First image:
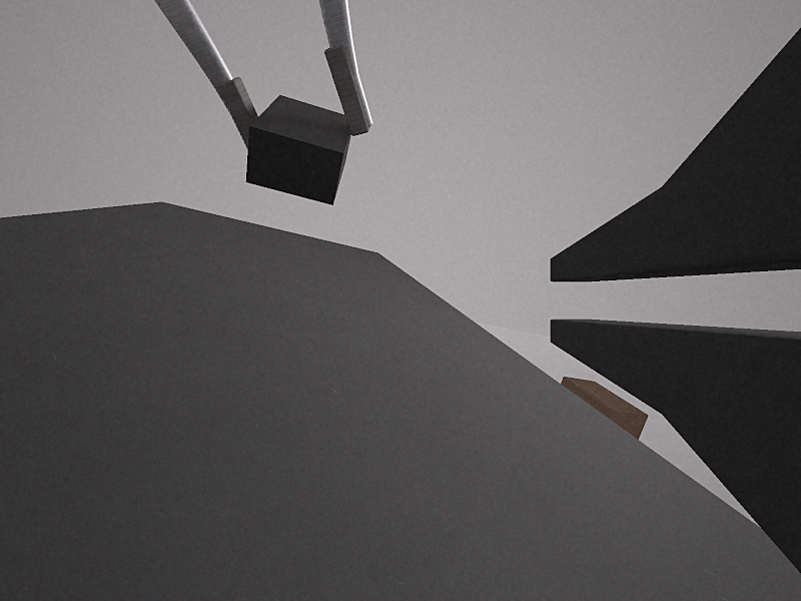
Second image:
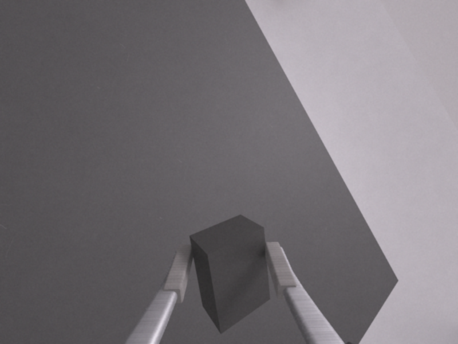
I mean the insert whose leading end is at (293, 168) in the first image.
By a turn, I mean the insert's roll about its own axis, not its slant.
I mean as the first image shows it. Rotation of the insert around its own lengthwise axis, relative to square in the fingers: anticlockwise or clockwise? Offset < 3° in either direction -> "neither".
Clockwise

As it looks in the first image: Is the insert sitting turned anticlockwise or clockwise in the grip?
Clockwise
